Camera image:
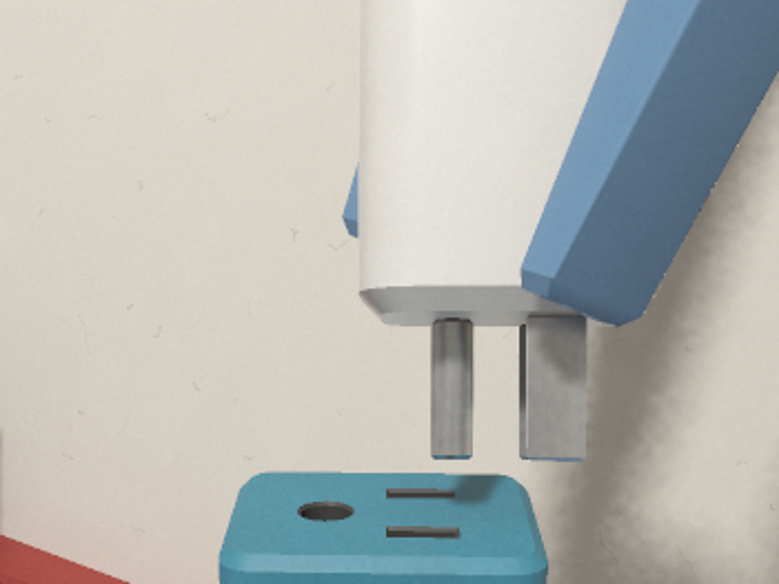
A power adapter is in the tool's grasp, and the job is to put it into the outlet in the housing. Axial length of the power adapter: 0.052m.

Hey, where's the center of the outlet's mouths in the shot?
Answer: [376, 511]
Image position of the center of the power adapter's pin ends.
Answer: [504, 460]
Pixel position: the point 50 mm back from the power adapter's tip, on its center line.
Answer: [506, 11]
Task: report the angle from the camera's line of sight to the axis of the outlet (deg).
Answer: 70°
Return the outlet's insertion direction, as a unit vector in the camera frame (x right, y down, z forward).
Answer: [0.00, 0.95, 0.30]
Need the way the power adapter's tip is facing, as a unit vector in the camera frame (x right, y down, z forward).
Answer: [0.00, 1.00, 0.00]
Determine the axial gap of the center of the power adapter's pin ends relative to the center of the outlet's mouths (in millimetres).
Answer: 7.0 mm
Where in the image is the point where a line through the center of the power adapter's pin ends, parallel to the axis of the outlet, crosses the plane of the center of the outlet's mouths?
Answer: [502, 518]
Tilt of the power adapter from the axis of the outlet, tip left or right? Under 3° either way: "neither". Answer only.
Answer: neither
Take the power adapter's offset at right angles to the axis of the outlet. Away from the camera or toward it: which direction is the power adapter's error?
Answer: Toward the camera.
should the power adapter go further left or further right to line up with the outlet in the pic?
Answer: further left
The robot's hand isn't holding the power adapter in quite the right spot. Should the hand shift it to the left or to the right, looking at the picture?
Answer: It should shift it to the left.
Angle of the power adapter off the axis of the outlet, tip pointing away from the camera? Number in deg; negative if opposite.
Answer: -17
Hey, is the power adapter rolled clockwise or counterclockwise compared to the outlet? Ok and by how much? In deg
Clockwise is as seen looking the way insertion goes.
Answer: clockwise, 2°
